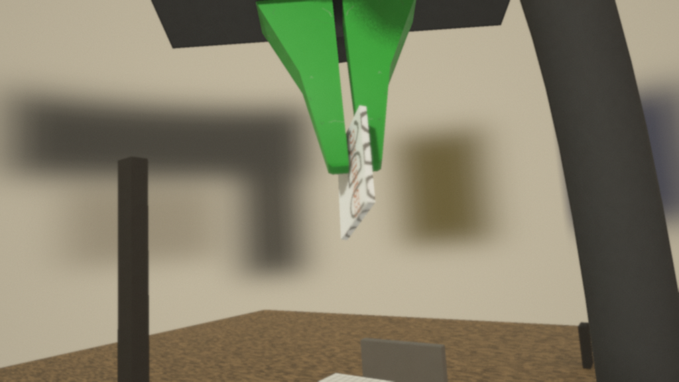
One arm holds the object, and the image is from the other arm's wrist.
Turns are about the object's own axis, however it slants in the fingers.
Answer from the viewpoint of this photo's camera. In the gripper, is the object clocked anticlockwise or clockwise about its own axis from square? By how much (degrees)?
clockwise, 17°
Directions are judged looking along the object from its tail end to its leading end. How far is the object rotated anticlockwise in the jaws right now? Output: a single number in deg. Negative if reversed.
17
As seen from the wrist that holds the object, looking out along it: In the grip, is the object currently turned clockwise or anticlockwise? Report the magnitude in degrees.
anticlockwise, 17°
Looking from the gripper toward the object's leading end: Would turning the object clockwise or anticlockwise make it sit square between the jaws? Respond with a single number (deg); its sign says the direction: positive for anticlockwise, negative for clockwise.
-17
